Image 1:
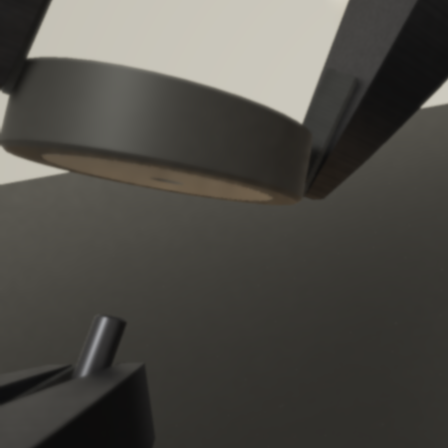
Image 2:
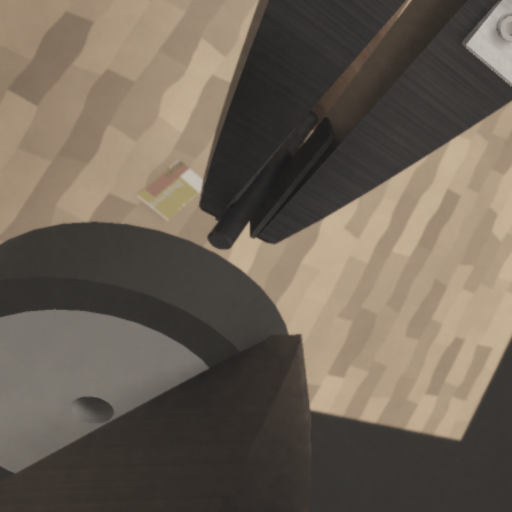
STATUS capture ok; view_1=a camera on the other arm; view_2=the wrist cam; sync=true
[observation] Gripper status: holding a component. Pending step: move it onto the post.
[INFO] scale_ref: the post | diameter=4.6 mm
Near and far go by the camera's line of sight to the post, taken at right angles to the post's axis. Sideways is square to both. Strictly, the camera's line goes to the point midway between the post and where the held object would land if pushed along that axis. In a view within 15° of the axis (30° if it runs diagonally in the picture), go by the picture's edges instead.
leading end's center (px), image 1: (167, 181)
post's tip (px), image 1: (112, 317)
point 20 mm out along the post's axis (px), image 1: (153, 205)
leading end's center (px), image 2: (136, 343)
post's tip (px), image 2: (219, 242)
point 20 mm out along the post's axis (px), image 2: (159, 325)
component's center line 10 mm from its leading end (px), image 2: (103, 392)
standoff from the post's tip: 24.8 mm
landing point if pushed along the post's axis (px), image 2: (214, 236)
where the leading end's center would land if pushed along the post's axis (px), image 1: (116, 317)
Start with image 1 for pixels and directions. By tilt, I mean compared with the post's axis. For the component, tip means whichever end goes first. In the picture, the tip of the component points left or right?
right
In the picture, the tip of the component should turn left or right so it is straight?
left
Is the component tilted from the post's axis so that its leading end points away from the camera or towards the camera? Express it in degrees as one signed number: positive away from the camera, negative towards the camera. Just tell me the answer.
10
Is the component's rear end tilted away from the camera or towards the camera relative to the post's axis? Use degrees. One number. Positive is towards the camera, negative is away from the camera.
10
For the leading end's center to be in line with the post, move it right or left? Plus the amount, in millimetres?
left, 0.7 mm
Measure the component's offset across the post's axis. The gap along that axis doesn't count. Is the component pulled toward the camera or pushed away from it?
pulled
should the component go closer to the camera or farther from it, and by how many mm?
farther from the camera, 1.3 mm
